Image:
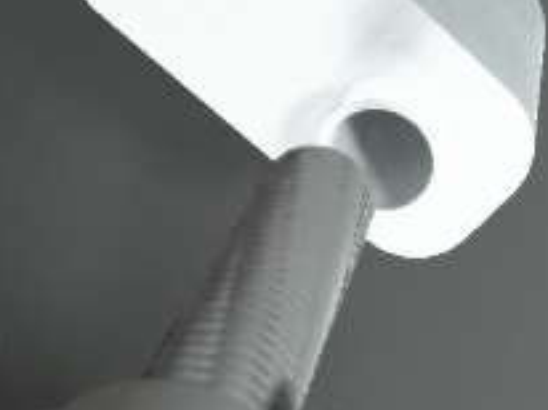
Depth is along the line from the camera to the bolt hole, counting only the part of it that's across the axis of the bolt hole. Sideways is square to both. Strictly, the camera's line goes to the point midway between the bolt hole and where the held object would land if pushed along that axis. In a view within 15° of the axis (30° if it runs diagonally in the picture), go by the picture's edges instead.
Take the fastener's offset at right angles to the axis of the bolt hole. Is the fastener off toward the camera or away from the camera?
toward the camera
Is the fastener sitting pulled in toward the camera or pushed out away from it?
Pulled in toward the camera, 2.4 mm.
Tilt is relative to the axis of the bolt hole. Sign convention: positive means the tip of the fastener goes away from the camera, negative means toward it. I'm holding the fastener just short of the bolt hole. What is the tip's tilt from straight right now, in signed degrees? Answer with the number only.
2
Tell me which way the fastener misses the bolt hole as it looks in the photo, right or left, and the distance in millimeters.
Left, 6.2 millimeters
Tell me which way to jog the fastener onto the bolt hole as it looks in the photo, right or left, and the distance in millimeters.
Right, 6.2 millimeters
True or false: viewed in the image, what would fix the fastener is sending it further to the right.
True
